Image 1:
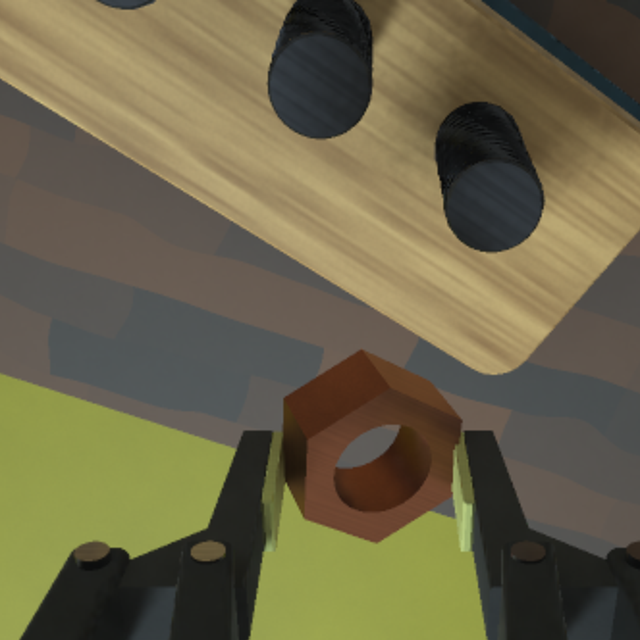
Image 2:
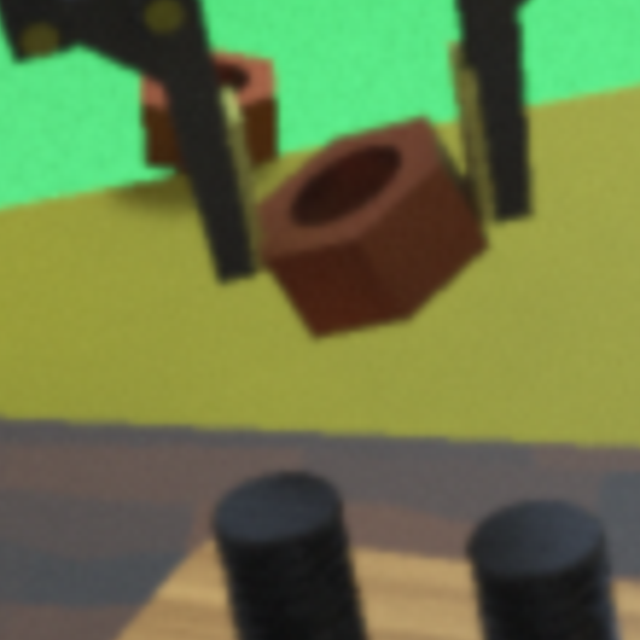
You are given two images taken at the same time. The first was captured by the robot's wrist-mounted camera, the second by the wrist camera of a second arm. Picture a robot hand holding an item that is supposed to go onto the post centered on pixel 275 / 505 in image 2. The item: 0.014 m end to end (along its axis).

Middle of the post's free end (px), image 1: [494, 207]

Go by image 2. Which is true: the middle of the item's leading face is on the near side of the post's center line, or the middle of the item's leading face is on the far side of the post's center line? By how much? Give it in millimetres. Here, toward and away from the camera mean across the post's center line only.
Far side, 36 mm

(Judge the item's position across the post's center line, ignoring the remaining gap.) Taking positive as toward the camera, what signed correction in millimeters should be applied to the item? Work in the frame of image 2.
+36 mm
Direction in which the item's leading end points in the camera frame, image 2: [0.49, 0.80, 0.36]
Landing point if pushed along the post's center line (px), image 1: [355, 398]

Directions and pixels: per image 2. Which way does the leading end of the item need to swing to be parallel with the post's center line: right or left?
Left
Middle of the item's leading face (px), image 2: [395, 266]
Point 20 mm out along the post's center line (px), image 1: [509, 259]
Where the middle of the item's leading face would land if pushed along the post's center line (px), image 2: [407, 331]
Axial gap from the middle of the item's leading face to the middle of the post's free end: 9 mm
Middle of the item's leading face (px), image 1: [355, 426]
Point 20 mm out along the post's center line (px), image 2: [244, 355]

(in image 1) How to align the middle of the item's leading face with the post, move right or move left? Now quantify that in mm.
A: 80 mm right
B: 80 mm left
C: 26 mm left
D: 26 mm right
D
